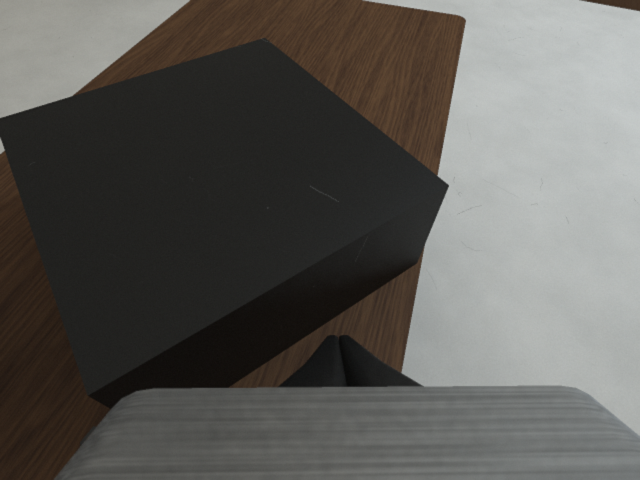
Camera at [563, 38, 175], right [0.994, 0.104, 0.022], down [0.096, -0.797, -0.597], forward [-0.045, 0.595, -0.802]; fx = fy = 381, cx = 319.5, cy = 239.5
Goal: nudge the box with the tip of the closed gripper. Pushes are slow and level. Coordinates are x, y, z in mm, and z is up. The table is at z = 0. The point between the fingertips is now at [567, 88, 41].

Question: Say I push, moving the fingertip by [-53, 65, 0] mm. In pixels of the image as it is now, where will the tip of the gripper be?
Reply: [234, 203]

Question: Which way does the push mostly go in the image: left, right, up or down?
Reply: up

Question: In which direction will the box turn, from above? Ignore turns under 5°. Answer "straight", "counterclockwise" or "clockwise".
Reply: straight

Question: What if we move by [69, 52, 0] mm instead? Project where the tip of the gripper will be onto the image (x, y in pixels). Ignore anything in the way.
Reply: [506, 251]

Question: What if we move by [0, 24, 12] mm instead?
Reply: [344, 276]

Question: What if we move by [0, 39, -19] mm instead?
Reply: [341, 283]

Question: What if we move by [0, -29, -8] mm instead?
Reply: [329, 443]
